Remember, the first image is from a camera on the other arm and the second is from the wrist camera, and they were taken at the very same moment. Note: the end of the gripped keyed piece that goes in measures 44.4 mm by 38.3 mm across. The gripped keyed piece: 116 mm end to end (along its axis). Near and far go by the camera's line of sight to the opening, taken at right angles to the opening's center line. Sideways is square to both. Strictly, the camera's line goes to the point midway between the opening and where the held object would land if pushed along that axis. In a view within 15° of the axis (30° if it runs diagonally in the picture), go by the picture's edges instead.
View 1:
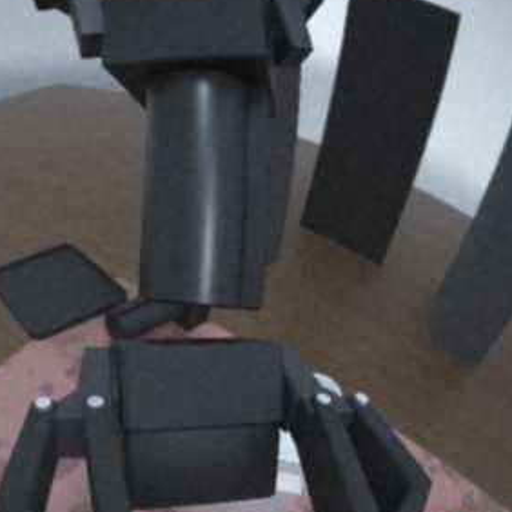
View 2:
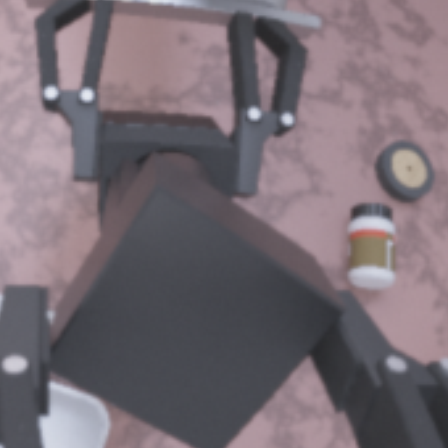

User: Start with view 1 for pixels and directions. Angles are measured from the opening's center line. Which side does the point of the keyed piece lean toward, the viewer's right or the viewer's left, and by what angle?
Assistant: The viewer's left, 6°
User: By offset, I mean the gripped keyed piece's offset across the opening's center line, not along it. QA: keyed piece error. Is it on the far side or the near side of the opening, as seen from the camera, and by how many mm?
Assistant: Near side, 2 mm
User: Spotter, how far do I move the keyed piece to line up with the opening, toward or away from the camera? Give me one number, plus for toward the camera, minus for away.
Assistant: -2 mm
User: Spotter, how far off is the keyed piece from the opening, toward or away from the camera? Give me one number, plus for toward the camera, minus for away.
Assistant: +2 mm
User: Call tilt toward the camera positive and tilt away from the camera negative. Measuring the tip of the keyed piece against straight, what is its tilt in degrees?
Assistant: -3°
